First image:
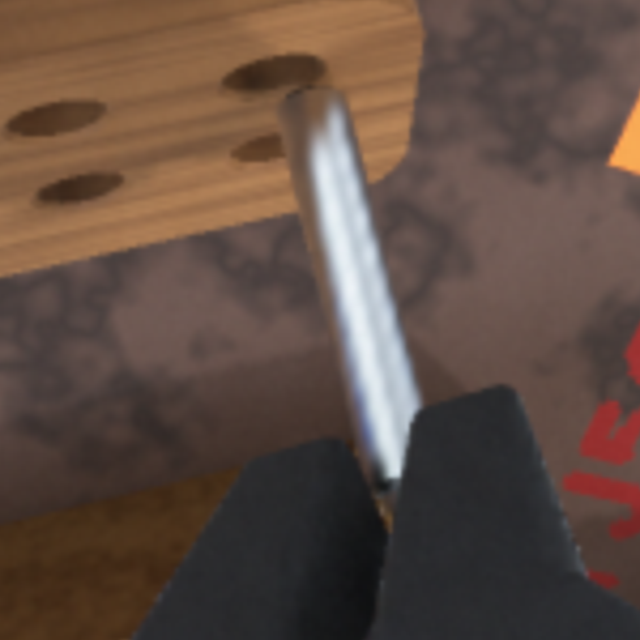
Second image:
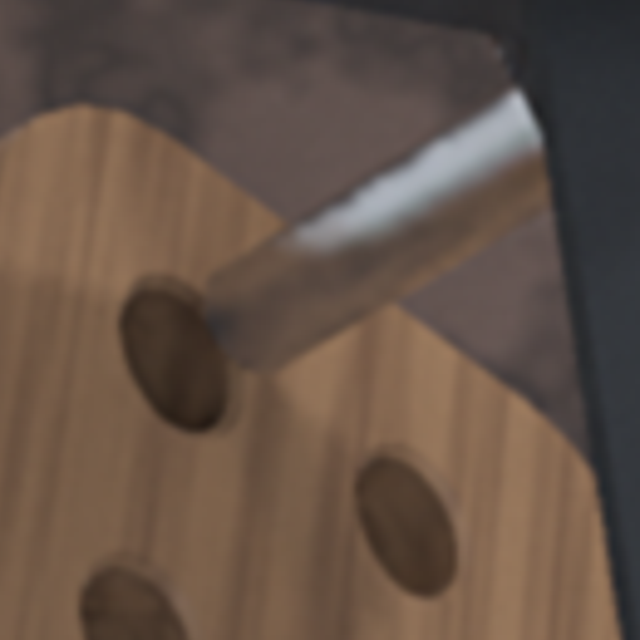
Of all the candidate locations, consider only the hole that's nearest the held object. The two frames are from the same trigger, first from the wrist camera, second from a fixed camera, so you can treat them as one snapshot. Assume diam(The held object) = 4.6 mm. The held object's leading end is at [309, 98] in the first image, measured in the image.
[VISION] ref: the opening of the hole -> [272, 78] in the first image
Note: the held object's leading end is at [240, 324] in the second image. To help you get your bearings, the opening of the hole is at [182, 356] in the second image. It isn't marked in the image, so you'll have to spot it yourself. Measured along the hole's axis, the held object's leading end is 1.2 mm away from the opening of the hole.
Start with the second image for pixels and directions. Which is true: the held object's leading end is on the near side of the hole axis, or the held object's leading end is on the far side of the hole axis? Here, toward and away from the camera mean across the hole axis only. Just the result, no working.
far side
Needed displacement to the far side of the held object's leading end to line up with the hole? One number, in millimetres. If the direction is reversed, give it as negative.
-2.7
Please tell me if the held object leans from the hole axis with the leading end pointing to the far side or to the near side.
far side
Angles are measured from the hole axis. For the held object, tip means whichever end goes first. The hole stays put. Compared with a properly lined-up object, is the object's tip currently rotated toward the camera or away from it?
The tip is rotated 4° away from the camera.
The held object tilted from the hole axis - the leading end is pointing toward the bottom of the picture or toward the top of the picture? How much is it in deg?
down, 3°
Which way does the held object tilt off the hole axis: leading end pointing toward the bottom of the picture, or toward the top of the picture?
down
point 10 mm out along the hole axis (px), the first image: [310, 229]
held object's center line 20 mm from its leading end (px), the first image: [382, 396]
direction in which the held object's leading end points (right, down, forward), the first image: [-0.24, -0.93, 0.28]
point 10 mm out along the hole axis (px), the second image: [373, 258]
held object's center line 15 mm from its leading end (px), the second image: [506, 163]
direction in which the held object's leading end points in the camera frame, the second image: [-0.67, 0.41, 0.61]
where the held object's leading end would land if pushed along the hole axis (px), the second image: [218, 335]
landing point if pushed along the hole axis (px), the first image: [305, 81]
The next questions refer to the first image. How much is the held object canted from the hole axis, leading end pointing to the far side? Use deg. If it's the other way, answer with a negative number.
5
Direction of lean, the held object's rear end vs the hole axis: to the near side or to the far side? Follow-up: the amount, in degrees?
near side, 5°
